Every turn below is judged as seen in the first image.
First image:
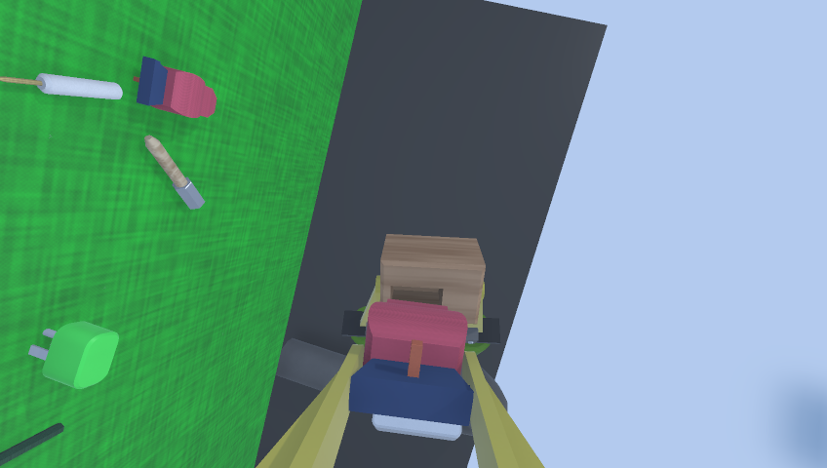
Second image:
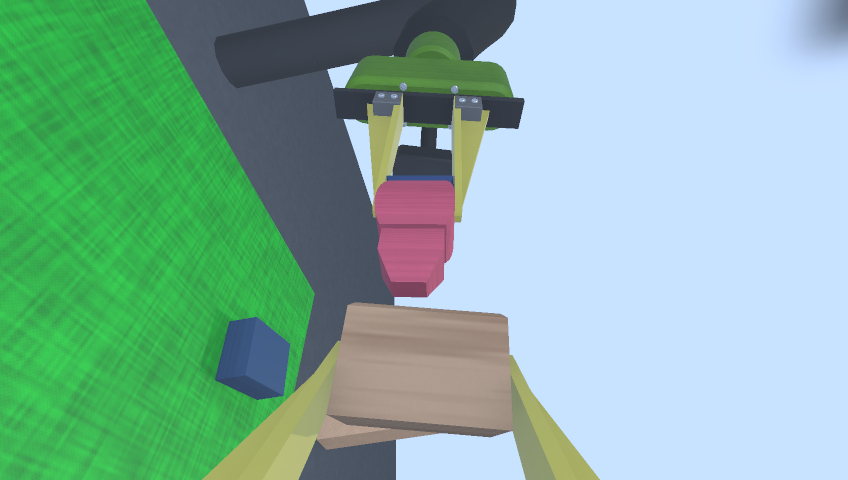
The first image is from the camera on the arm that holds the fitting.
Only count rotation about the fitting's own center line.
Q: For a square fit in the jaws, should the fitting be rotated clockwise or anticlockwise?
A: Anticlockwise
